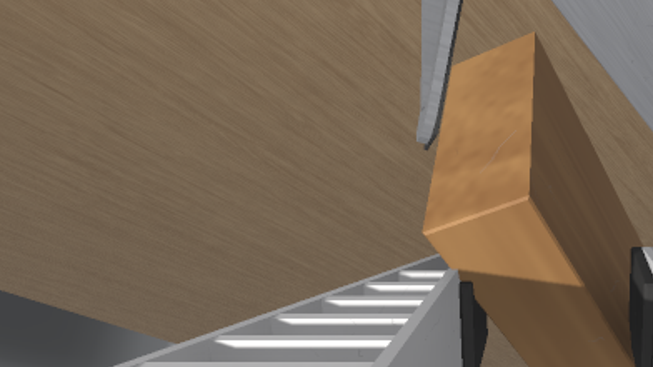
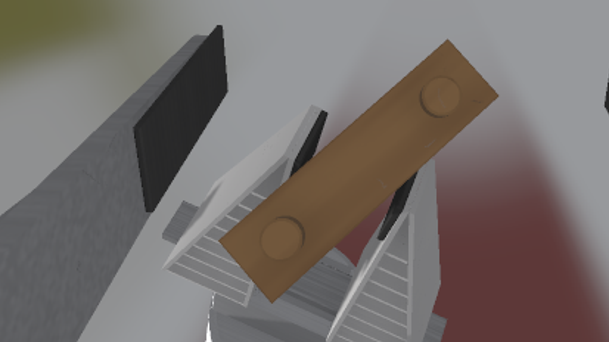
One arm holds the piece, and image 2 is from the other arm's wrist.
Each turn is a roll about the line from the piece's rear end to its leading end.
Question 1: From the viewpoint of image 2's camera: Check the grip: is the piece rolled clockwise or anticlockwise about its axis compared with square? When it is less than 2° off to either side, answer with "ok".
Clockwise

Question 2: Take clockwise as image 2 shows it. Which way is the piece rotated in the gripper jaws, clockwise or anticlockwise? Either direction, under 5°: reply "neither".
Clockwise

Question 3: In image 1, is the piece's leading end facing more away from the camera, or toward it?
Away

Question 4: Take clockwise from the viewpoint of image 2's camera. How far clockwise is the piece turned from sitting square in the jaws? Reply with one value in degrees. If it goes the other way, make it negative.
+24
